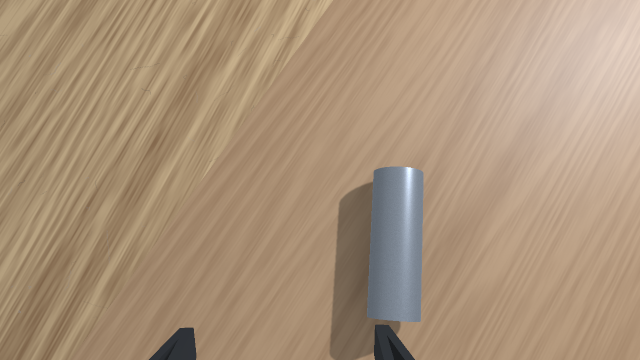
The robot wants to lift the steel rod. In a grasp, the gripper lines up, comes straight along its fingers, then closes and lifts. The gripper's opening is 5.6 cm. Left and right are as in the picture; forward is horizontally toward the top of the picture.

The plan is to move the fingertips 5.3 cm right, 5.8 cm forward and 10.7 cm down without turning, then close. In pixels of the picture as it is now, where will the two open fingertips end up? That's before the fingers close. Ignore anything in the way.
(343, 211) and (440, 210)

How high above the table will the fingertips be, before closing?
1.3 cm

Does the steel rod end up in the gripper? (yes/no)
yes
